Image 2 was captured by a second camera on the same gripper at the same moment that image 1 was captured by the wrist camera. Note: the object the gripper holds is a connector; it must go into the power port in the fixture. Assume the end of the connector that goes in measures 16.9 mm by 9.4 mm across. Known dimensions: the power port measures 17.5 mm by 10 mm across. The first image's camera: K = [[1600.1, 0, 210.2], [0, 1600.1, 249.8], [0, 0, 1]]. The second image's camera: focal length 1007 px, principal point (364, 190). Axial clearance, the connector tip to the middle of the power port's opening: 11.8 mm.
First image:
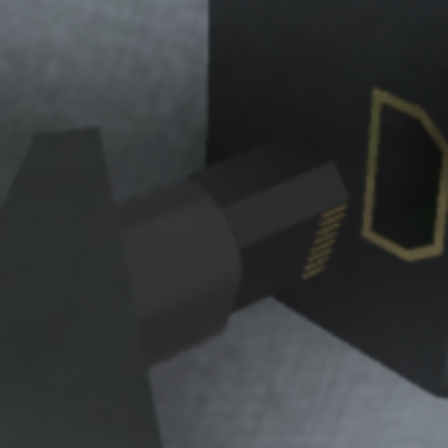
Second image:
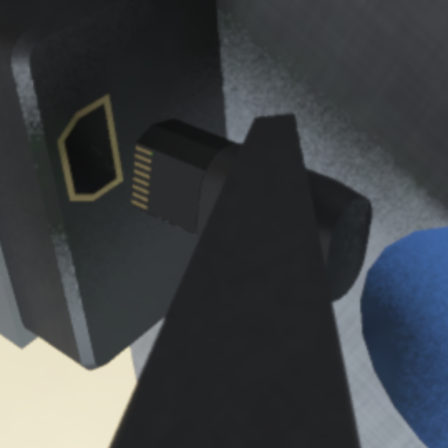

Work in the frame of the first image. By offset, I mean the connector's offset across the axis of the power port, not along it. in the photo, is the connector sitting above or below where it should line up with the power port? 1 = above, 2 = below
1

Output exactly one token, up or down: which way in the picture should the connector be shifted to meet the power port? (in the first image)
down

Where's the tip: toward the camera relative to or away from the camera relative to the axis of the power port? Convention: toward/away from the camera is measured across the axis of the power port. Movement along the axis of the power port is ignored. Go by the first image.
Away

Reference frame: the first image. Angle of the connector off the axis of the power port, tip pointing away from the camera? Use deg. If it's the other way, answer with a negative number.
-4

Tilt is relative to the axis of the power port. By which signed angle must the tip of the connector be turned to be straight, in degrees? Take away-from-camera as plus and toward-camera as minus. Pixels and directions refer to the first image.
+4°

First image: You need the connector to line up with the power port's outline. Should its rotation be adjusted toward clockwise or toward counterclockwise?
It should be adjusted toward counterclockwise.

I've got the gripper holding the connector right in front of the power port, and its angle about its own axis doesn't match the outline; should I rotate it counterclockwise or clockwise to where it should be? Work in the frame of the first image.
Rotate it 18° counterclockwise.
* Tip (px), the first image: (312, 207)
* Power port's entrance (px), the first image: (406, 183)
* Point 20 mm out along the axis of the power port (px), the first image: (281, 239)
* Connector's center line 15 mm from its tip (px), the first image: (208, 253)
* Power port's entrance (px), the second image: (90, 154)
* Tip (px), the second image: (150, 167)
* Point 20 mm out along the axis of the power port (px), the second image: (170, 198)
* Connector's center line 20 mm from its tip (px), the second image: (239, 204)
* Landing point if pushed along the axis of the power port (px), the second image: (104, 143)
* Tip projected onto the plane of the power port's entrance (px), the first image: (384, 176)
